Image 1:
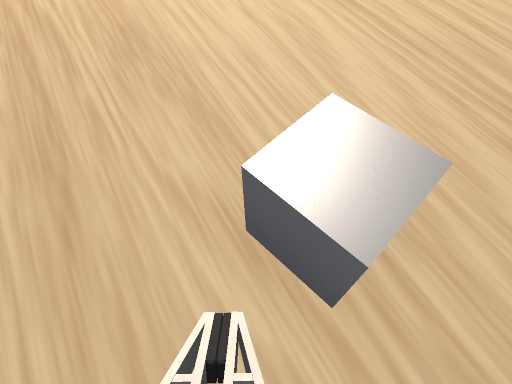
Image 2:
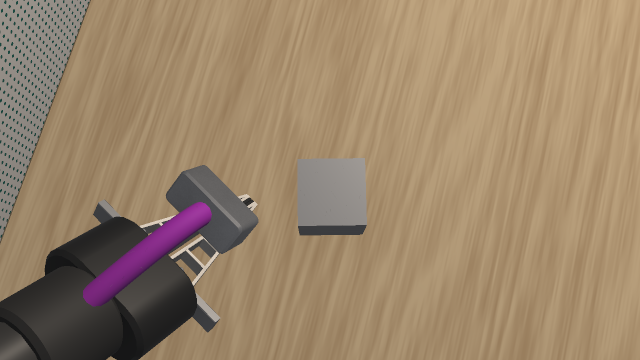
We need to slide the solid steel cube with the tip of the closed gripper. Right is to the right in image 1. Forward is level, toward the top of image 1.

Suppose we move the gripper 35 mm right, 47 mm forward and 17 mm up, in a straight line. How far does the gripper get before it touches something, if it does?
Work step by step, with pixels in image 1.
Path of the gripper's tip: (223, 321) to (331, 161)
Height above the table: 33 mm to 50 mm
After 33 mm, a finger hits the solid steel cube at (301, 222).
Answer: About 33 mm

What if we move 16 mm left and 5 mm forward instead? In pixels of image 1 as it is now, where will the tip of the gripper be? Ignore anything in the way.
(174, 303)

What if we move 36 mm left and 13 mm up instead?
(84, 312)
